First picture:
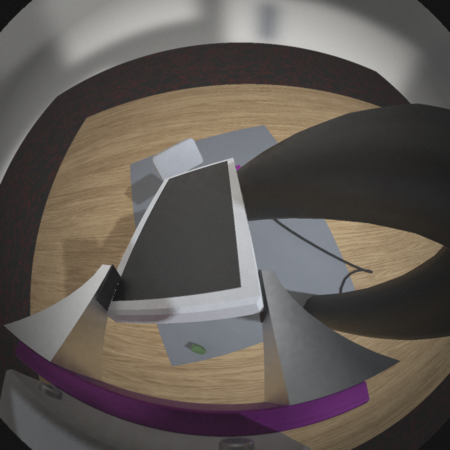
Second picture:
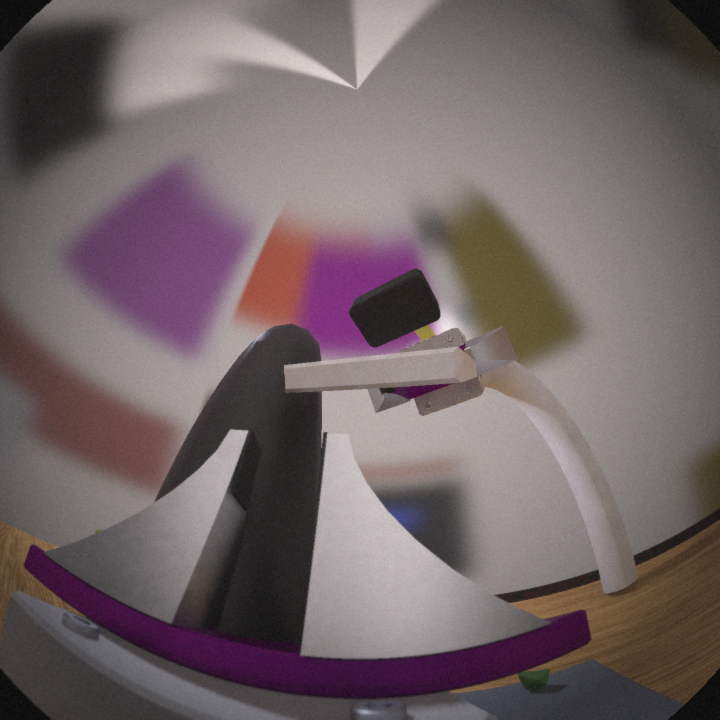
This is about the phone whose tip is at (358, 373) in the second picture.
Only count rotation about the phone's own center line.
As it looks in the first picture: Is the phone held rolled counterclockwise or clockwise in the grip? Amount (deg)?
16 degrees counterclockwise
